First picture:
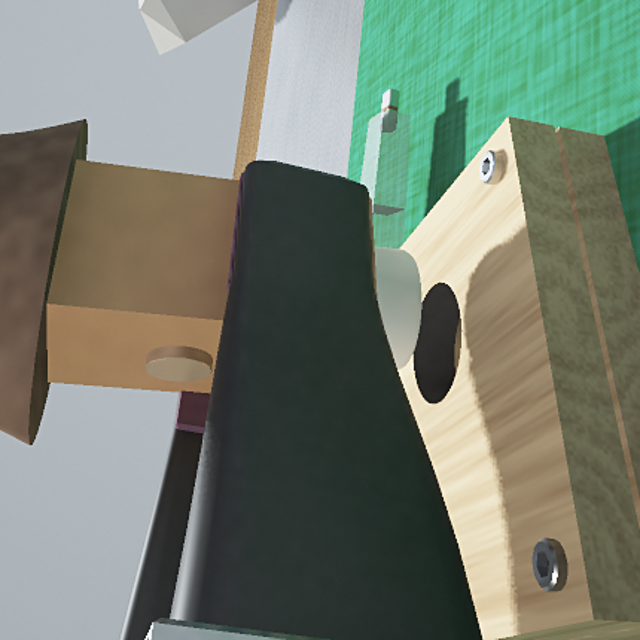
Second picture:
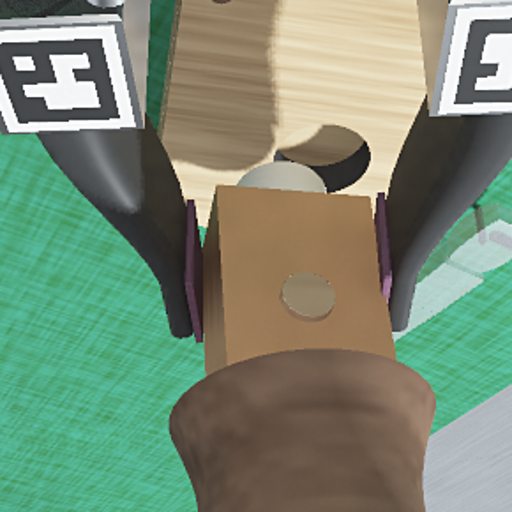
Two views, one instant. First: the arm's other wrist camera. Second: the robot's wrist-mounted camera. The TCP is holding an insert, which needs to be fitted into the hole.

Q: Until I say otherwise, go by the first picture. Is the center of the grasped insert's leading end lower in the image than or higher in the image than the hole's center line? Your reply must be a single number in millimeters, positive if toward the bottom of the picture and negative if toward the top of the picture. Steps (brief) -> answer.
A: Leading end at [401, 309], hole at [435, 341]
Gap along the axis ≈ 9.0 mm
Pushed straight in, it lands at [458, 317]
Its miss has a component of 27.0 px toward the top of the picture
Scale that way ≈ 6.82 px/mm
Offset = 27.0 / 6.82 = 4.0 mm
Final answer: -4.0
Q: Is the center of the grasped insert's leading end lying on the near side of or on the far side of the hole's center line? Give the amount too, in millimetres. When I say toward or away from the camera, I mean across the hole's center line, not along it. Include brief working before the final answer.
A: The first picture: leading end at [401, 309], hole at [435, 341]
The second picture: leading end at [278, 193], hole at [321, 160]
Let g be the gap along the axis, d the offset away from the first picture's camera, and s the offset downward in the first picture
s ≈ -4.0 mm
In the first picture it looks 5.2 mm out along the axis: 0.92 g + 0.4 d + 0.01 s = 5.2
In the second picture it looks -8.2 mm across the axis (right is positive): 0.75 d + 0.66 s = -8.2
Solving: g = 8.9 mm, d = -7.4 mm
Final answer: 7.4 mm to the near side
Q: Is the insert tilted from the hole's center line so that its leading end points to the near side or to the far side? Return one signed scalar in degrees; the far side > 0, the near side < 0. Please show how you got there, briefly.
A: If it were straight, the insert would be seen about 69° from end-on
It's seen about 71° from end-on
Its tail end leans 71 - 69 = 2° to the far side, so its leading end points to the near side
Final answer: -2
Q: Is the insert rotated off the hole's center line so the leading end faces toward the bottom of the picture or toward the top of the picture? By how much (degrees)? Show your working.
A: Leading end at [401, 309]
50 mm back along its center line: [46, 273]
If it were straight, that would be at [47, 259]
The difference has a component of 13.7 px toward the bottom of the picture
At about 7.78 px/mm, that's 13.7 / 7.78 = 1.8 mm
Its tail end leans asin(1.8 / 50) = 2° that way, so its leading end points toward the top of the picture
Final answer: 2° up
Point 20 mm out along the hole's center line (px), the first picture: [312, 325]
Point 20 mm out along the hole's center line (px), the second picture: [327, 244]
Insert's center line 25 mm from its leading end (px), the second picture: [289, 304]
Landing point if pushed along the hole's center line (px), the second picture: [277, 157]
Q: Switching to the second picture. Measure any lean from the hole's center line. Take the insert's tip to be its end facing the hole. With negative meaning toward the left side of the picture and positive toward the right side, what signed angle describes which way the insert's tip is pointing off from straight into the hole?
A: -3°
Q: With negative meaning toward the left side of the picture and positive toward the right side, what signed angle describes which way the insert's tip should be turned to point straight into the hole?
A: +3°
